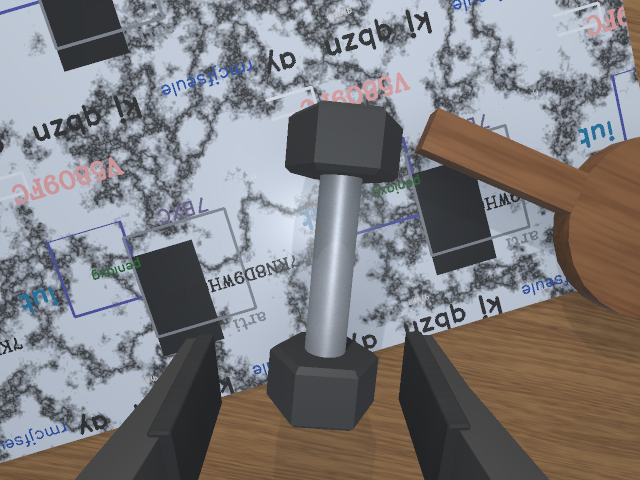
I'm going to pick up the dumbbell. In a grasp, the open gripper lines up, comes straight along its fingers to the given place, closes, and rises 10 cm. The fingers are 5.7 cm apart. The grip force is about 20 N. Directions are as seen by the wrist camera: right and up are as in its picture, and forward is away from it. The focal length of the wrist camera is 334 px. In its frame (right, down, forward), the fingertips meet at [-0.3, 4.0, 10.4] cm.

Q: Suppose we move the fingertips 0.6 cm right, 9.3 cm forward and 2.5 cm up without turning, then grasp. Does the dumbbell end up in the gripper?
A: Yes

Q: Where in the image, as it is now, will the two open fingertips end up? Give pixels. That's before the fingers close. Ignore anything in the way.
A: [276, 265] and [373, 264]
